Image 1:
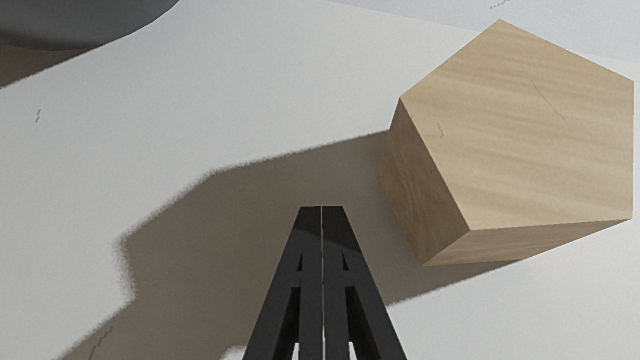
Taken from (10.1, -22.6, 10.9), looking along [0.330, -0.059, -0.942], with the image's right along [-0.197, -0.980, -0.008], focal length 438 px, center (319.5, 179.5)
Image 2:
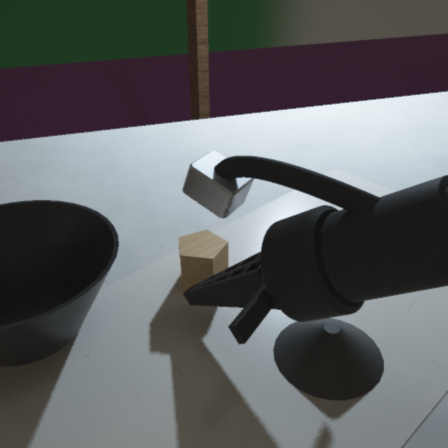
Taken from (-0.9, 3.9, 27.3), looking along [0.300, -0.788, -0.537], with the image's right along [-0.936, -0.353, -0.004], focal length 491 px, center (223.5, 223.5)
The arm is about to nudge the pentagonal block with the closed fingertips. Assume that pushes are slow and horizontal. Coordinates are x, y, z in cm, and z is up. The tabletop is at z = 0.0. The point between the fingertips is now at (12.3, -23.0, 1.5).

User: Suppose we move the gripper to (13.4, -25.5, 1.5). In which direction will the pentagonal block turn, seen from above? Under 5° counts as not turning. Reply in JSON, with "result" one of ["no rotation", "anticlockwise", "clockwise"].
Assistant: {"result": "clockwise"}

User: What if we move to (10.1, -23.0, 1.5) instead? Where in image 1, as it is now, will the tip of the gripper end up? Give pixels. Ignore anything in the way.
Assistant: (343, 329)
